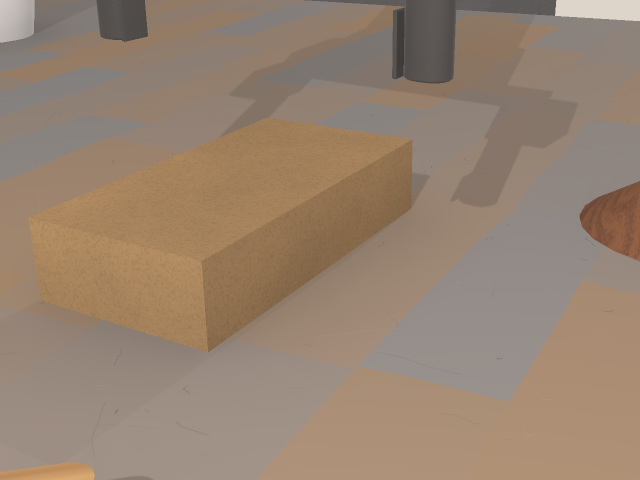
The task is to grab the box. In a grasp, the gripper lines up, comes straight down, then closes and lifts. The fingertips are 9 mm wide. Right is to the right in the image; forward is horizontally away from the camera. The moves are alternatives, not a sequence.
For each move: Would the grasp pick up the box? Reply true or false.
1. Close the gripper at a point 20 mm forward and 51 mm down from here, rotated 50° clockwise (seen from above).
false
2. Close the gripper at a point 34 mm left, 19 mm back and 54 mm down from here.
true
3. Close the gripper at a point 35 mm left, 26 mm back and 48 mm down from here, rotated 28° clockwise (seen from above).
false
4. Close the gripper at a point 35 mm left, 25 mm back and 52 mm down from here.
true
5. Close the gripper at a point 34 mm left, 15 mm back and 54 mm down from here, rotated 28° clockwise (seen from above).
false
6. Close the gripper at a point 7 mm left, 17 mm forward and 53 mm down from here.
true
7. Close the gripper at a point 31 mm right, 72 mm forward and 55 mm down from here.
false
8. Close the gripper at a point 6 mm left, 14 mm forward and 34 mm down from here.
false
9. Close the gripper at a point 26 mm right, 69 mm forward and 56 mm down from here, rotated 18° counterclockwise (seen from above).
false
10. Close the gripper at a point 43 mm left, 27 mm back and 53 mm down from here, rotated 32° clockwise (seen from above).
false
